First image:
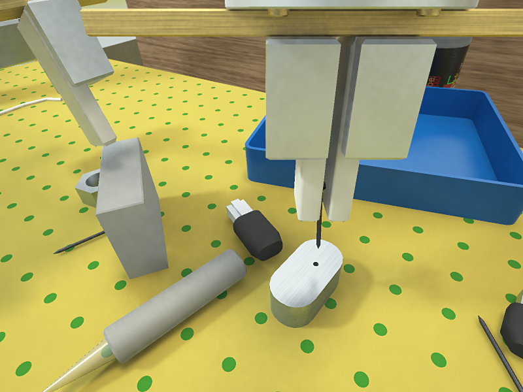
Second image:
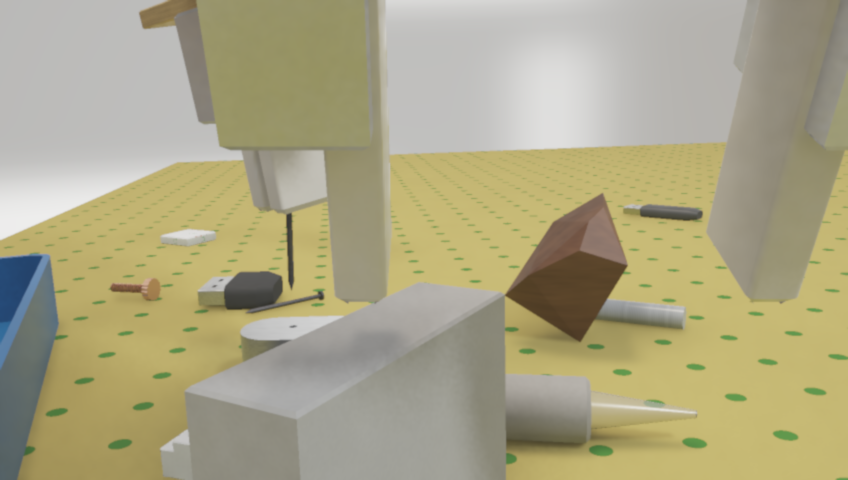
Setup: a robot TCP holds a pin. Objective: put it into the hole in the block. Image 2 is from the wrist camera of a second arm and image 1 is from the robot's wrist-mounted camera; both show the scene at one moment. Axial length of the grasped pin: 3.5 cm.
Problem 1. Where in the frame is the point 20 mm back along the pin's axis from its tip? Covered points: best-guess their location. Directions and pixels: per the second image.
(289, 223)

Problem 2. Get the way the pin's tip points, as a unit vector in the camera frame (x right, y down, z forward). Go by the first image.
[0.09, 0.76, 0.64]

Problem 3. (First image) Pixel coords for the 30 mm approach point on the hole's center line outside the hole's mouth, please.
(321, 215)

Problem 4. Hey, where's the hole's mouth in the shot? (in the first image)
(315, 264)

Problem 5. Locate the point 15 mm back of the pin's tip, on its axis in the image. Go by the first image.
(319, 223)

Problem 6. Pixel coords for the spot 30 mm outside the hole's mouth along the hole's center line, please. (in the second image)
(286, 226)

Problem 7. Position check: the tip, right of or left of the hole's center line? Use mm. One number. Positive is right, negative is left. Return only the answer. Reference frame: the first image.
0.2

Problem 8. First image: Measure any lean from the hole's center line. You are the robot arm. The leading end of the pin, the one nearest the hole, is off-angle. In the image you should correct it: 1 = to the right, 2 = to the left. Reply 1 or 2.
2

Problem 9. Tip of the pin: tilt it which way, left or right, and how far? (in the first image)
2.9° to the left

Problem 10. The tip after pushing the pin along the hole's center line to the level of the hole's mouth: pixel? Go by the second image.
(293, 326)

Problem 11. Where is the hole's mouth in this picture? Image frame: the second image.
(293, 326)

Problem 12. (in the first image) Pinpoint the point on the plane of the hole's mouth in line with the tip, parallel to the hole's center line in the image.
(316, 264)

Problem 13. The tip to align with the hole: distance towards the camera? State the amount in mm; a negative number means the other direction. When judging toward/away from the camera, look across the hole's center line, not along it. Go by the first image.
-0.3

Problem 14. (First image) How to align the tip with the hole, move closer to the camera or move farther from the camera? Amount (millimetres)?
farther, 0.3 mm

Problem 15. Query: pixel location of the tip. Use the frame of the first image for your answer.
(318, 248)

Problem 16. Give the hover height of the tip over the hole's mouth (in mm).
11.0 mm

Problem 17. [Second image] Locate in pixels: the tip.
(291, 290)

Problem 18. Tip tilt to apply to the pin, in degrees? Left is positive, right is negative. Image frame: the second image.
-1.7°

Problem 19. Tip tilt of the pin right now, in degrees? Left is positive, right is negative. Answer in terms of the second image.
+1.7°
